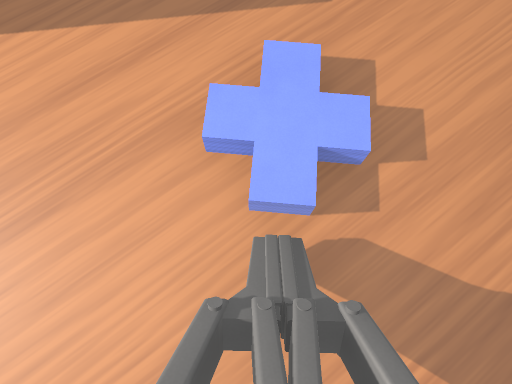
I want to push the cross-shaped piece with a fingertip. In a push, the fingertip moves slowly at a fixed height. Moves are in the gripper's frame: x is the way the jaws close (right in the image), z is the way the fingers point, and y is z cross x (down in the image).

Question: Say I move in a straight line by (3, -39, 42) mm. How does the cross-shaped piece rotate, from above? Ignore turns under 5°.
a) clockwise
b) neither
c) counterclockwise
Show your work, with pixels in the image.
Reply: The push goes from (276, 251) to (284, 129).
In the image, it goes mostly up.
The center of mass is at (286, 124).
The push's line passes through the center of mass.
Pushing up, through the center of mass, slides it with almost no turn.
Answer: b

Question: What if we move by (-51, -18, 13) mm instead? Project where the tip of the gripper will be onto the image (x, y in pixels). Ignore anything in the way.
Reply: (157, 195)

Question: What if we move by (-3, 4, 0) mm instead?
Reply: (269, 258)
